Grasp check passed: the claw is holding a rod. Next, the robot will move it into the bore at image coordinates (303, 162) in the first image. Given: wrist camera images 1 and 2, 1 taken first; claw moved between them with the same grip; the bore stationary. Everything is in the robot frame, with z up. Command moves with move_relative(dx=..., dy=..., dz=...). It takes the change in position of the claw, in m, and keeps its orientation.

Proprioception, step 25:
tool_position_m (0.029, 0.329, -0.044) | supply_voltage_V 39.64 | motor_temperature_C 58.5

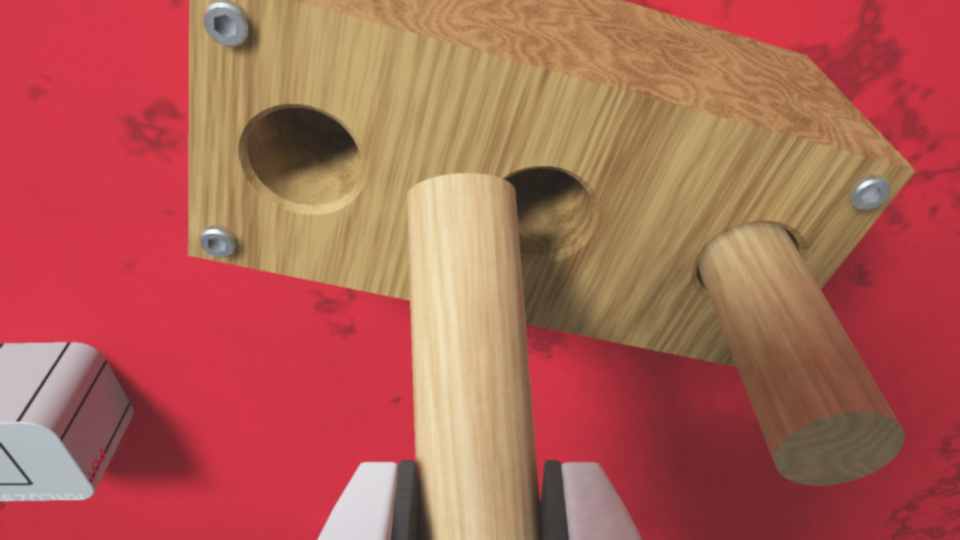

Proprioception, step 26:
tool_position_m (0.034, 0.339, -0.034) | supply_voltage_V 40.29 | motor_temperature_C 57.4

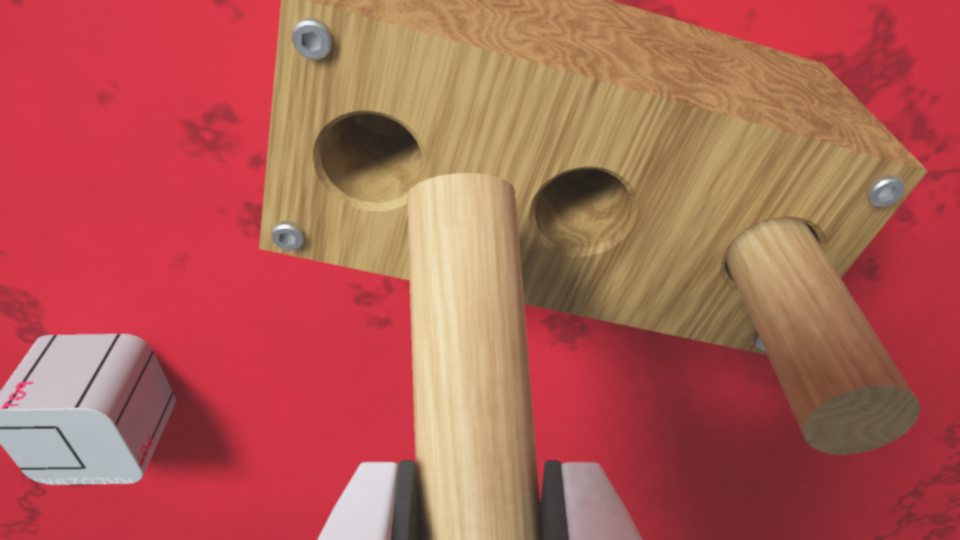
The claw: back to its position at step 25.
move_relative(dx=-0.005, dy=-0.010, dz=-0.010)
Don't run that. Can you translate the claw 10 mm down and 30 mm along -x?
move_relative(dx=-0.030, dy=0.000, dz=-0.010)
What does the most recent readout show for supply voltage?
40.29 V
